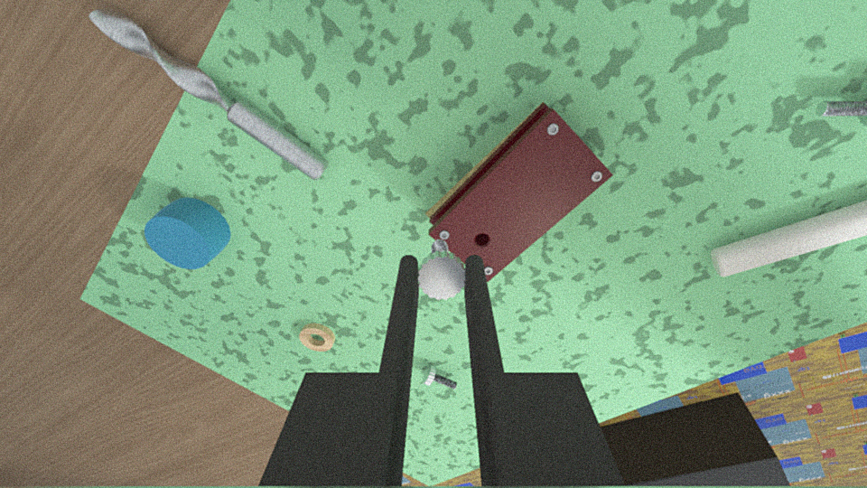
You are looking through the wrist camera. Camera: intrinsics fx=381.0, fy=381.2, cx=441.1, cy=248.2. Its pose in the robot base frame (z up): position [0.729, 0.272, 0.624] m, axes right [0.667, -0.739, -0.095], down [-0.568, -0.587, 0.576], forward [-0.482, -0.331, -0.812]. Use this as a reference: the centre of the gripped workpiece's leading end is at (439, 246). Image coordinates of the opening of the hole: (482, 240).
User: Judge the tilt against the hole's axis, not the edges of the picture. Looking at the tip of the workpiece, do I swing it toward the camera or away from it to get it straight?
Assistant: Toward
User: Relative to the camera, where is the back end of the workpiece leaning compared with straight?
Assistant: Toward the camera
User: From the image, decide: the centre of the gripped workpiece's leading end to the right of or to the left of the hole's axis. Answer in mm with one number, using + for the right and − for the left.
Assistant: -17.7
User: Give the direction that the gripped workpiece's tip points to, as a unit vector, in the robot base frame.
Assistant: [-0.25, -0.06, -0.97]
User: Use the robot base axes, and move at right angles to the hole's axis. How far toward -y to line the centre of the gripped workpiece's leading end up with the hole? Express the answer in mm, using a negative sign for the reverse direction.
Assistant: 30.2
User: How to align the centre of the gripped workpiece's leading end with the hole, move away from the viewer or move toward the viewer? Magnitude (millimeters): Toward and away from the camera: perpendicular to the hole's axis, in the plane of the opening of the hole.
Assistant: 24.6 mm away
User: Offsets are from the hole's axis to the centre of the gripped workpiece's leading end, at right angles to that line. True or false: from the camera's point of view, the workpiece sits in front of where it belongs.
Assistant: True
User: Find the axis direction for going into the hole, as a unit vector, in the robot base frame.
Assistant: [-0.14, 0.00, -0.99]
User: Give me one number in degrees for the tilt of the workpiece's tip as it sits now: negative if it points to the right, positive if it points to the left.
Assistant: +3°
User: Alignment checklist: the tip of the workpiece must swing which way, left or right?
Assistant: right
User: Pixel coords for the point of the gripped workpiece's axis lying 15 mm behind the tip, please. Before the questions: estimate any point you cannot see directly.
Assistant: (440, 264)
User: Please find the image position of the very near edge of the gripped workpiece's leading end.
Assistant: (438, 239)
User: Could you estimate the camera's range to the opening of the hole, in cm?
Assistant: 18.8 cm
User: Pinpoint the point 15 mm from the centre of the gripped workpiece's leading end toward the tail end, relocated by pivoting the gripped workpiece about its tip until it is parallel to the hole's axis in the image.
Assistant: (439, 269)
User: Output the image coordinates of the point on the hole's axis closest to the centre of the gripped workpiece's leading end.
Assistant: (493, 297)
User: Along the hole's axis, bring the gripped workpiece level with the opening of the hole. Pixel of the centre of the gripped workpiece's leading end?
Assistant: (439, 197)
